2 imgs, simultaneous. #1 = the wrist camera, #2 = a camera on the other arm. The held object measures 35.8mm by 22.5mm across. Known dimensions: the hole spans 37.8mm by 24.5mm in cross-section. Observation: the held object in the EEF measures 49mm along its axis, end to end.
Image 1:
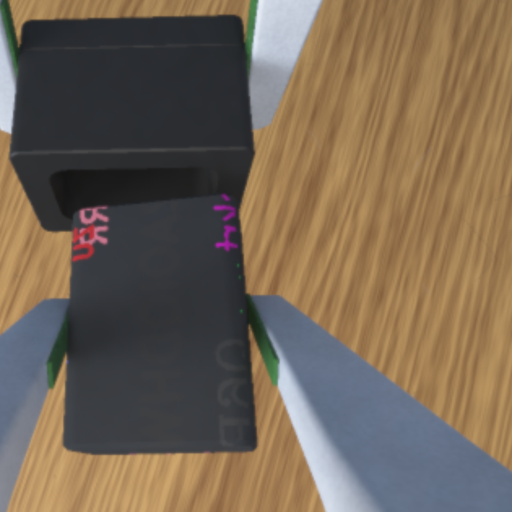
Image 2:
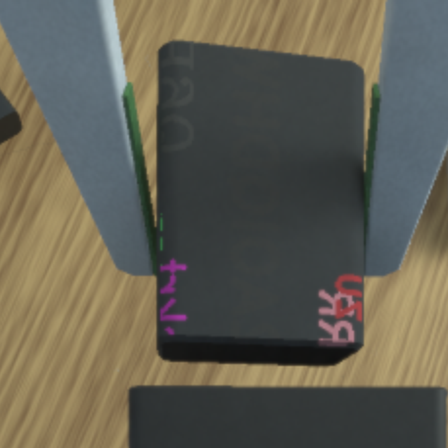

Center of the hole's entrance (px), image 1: x=135, y=196
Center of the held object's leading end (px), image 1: x=160, y=221
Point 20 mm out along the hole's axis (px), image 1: x=135, y=276
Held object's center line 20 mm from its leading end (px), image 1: x=161, y=306
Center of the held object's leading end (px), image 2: x=256, y=355
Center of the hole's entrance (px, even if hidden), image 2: x=287, y=399
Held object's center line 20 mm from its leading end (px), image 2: x=257, y=246
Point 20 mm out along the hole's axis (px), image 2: x=288, y=291
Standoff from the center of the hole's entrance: 7.7 mm
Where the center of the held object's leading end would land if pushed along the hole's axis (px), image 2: x=256, y=397
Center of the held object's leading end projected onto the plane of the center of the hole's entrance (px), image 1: x=159, y=191
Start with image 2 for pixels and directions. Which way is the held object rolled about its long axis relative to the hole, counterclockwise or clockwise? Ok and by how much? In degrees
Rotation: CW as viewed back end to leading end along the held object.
10 degrees counterclockwise
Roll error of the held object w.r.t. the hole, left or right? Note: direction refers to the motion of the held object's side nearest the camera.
Right
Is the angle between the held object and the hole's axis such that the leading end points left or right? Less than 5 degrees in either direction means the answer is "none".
none
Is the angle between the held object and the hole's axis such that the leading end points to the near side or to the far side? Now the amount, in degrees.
0 degrees
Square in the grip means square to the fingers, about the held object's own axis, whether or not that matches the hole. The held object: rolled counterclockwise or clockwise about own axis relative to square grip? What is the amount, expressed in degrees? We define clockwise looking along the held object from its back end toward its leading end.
10 degrees counterclockwise
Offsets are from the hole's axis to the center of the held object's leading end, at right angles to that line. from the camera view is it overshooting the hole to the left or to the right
to the left
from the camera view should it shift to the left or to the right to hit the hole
to the right
